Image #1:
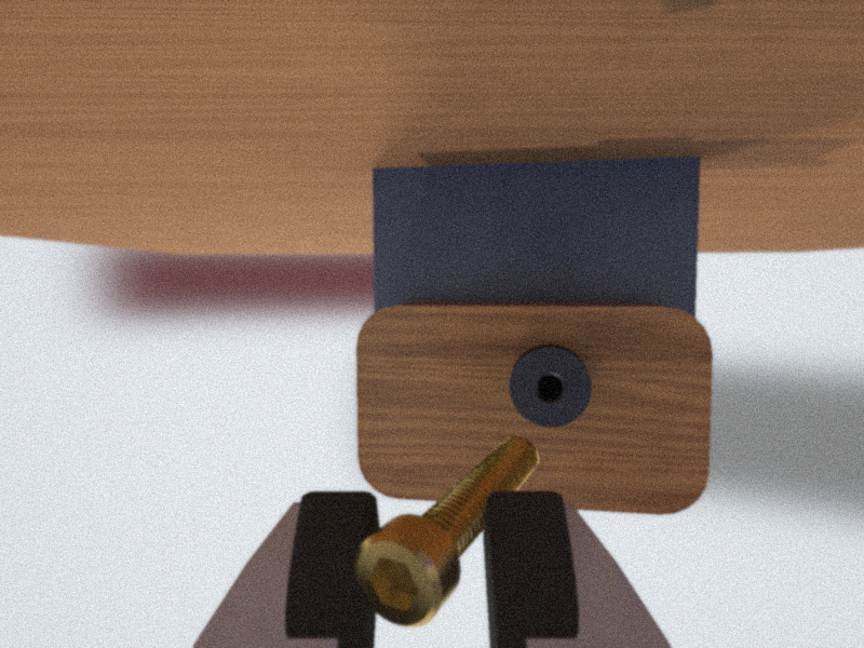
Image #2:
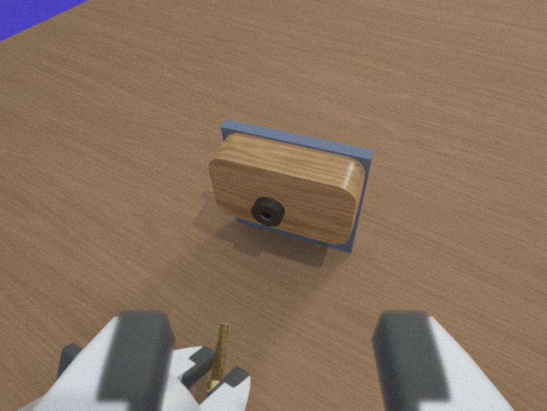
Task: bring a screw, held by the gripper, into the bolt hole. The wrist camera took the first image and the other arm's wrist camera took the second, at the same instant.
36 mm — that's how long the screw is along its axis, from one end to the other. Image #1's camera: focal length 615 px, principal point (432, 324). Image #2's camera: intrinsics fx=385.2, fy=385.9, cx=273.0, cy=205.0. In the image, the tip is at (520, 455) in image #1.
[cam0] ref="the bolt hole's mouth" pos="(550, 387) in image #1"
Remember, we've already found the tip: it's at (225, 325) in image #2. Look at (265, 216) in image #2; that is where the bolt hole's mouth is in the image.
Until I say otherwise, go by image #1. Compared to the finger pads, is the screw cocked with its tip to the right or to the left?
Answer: Right
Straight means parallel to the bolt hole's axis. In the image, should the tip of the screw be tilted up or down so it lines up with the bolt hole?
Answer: down
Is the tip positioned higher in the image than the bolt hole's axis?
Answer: Yes
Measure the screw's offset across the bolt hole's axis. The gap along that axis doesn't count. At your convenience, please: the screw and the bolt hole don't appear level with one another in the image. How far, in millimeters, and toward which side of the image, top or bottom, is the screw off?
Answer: Toward the top, 4 mm
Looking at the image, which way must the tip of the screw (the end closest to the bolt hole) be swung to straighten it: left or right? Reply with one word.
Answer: left
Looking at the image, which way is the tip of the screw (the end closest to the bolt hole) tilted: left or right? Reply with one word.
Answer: right
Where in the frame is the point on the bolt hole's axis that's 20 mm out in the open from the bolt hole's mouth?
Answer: (551, 402)
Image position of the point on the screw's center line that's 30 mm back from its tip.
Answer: (421, 555)
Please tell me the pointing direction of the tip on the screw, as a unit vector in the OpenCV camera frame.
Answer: [0.45, -0.14, 0.88]
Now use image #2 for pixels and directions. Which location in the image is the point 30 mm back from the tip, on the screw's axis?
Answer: (215, 382)
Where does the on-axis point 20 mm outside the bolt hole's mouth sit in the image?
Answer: (254, 239)
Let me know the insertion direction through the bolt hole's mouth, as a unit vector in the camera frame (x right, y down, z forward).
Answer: [0.35, -0.72, 0.60]
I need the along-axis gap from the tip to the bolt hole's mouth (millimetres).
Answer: 75 mm
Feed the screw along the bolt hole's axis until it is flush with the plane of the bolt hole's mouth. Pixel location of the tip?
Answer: (273, 221)
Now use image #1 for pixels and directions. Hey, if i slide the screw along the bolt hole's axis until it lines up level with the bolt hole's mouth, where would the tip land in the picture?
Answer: (529, 373)
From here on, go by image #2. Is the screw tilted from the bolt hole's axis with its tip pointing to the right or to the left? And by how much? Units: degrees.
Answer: Left, 15 degrees
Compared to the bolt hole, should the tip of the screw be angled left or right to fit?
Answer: Right.
